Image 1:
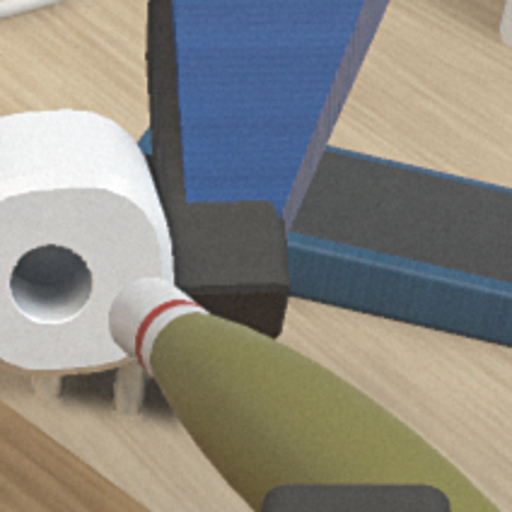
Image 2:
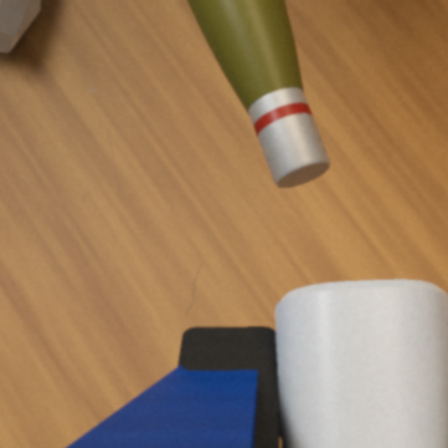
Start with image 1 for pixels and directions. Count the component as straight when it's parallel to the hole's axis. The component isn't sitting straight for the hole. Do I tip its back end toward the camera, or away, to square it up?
Toward
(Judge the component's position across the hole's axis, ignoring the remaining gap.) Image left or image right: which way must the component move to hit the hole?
Image left
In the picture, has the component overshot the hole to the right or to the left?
It has overshot to the right.
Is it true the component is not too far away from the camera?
Yes
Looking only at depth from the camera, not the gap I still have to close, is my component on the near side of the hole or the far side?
It's on the near side.
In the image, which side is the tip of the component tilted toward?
Left
